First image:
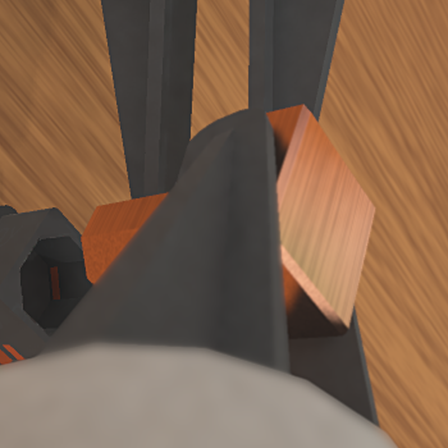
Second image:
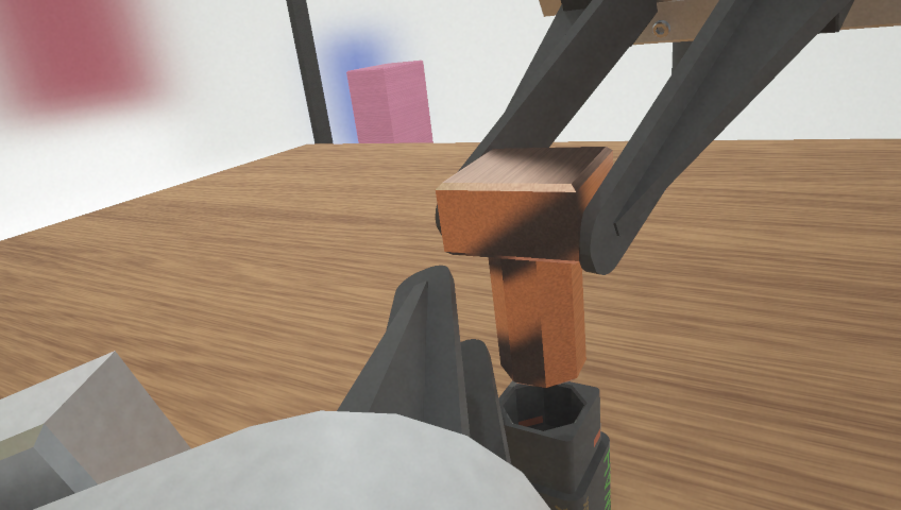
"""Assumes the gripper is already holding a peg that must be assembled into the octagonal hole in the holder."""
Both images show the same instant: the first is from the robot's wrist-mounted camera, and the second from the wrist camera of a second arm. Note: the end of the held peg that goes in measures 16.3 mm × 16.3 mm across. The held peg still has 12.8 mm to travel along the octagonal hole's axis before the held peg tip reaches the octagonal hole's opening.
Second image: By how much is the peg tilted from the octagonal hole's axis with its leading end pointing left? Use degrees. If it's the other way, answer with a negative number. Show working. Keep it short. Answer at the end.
Leading end at (543, 365)
30 mm back along its center line: (532, 232)
If it were straight, that would be at (534, 230)
The difference has a component of 2.5 px left
At about 5.37 px/mm, that's 2.5 / 5.37 = 0.5 mm
Its back end leans asin(0.5 / 30) = 1° that way, so its leading end points right
Answer: -1
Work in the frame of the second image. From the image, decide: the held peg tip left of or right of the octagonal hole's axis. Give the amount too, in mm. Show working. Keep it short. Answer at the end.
Leading end at (543, 365), octagonal hole at (542, 403)
Gap along the axis ≈ 12.8 mm
Pushed straight in, it lands at (546, 416)
Its miss has a component of 2.8 px right
Scale that way ≈ 4.6 px/mm
Offset = 2.8 / 4.6 = 0.6 mm
Answer: Right, 0.6 mm
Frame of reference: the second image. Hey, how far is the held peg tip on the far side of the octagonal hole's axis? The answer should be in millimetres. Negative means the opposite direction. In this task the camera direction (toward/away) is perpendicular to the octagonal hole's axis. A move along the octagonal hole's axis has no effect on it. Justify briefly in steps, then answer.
The second image: leading end at (543, 365), octagonal hole at (542, 403)
The first image: leading end at (113, 251), octagonal hole at (60, 283)
Let g be the gap along the axis, d the offset away from the second image's camera, and s the offset to the right in the second image
s ≈ 0.6 mm
In the second image it looks 7.6 mm out along the axis: 0.81 g + 0.59 d = 7.6
In the first image it looks -4.7 mm across the axis (down is positive): 0.95 d - 0.31 s = -4.7
Solving: g = 12.8 mm, d = -4.8 mm
Answer: -4.8
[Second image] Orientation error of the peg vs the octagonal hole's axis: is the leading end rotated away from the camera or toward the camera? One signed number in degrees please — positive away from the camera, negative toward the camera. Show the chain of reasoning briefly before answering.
If it were straight, the peg would be seen about 58° from end-on
It's seen about 56° from end-on
Its back end leans 58 - 56 = 2° toward the camera, so its leading end points away from the camera
Answer: 2
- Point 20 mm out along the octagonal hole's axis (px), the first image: (142, 275)
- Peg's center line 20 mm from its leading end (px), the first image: (204, 237)
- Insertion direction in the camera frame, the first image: [-0.82, 0.16, 0.55]
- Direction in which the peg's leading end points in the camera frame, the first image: [-0.83, 0.18, 0.52]
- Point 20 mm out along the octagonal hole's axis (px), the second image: (537, 324)
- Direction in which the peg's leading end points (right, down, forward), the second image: [0.14, 0.91, 0.40]
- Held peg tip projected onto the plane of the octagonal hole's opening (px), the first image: (63, 257)
